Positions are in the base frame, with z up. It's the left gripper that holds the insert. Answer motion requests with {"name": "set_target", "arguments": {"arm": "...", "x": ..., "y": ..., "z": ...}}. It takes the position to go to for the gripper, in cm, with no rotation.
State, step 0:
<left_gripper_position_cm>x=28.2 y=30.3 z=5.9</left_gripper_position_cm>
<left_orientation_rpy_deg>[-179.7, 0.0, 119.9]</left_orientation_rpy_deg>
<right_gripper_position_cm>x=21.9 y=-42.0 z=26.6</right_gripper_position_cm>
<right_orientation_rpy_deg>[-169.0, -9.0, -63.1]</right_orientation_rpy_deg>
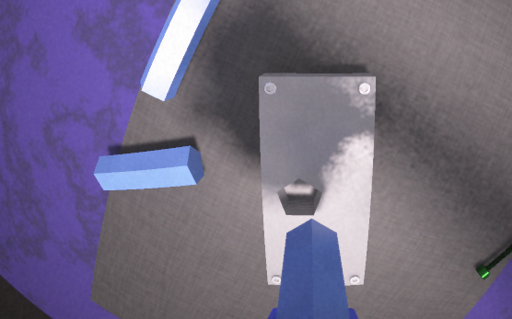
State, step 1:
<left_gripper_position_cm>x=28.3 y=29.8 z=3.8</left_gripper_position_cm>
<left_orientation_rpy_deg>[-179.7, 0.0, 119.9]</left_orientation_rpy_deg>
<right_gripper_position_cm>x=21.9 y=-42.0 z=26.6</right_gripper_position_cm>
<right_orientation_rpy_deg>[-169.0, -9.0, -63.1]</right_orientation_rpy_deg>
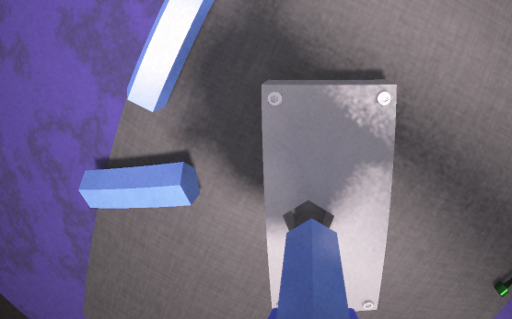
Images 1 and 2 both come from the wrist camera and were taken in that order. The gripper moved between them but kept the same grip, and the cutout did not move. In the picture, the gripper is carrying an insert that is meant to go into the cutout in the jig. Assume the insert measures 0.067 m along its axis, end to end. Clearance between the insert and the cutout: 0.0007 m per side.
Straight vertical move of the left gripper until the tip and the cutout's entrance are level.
{"name": "set_target", "arguments": {"arm": "left", "x": 28.3, "y": 29.8, "z": 3.0}}
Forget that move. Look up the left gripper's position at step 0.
x=28.2 y=30.3 z=5.9
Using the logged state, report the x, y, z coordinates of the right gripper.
x=21.9 y=-42.0 z=26.6
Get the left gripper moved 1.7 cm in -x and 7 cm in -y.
{"name": "set_target", "arguments": {"arm": "left", "x": 26.6, "y": 22.8, "z": 3.8}}
